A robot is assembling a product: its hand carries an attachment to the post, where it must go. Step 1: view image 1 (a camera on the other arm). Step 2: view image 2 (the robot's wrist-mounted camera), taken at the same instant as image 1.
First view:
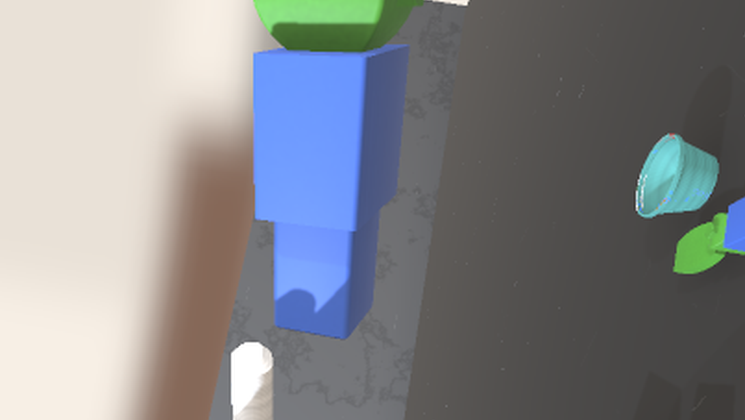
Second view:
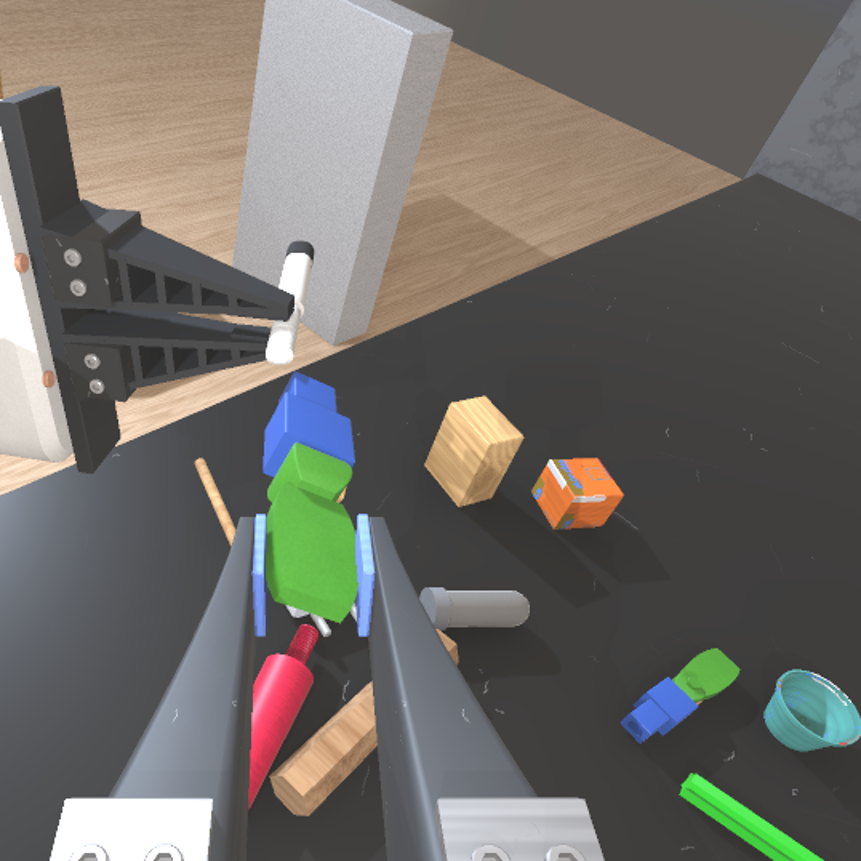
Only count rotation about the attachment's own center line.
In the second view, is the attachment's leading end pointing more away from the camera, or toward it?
away

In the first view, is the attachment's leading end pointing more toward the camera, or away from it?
away

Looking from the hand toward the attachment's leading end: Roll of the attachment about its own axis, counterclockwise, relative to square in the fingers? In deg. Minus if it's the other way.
-26

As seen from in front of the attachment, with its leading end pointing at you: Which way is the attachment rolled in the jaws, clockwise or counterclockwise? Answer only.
counterclockwise
